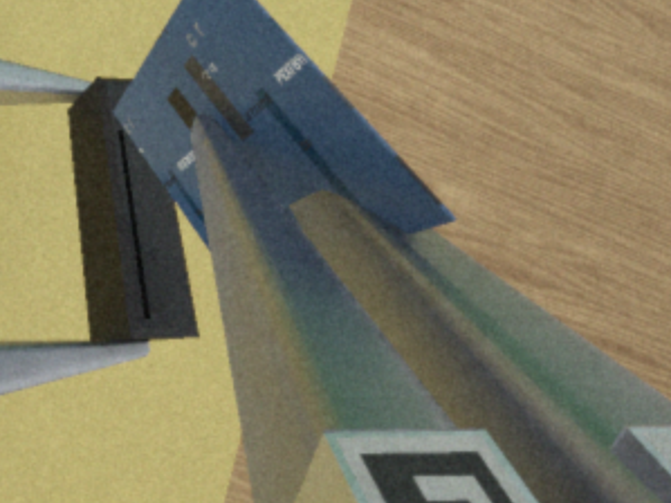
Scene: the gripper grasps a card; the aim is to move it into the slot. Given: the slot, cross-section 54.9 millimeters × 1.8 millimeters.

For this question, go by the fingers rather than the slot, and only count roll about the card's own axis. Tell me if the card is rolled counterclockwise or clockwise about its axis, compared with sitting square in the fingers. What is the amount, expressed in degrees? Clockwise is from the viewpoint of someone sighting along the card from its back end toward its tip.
Counterclockwise, 28°
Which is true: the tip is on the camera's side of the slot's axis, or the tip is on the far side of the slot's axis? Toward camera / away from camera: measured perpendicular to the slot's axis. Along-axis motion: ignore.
Far side
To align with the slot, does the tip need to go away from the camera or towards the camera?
Towards
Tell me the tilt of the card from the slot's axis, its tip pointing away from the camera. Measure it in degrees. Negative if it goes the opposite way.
+9
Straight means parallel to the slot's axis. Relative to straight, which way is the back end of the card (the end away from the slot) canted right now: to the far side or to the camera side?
Camera side
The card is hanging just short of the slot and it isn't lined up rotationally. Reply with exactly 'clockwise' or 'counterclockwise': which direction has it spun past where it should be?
counterclockwise
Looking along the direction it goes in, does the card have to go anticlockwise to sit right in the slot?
No
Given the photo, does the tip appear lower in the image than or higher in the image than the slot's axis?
Higher
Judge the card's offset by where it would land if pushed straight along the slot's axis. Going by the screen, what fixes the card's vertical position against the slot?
Bring it lower
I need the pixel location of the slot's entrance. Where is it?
(133, 217)
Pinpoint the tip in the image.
(169, 191)
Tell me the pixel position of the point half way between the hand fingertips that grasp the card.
(230, 124)
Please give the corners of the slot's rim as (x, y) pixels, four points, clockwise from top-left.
(118, 131), (123, 131), (150, 317), (144, 317)
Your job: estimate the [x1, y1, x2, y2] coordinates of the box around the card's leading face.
[115, 114, 231, 279]
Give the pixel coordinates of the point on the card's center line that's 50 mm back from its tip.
(236, 136)
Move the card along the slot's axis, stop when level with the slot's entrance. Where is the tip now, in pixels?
(141, 205)
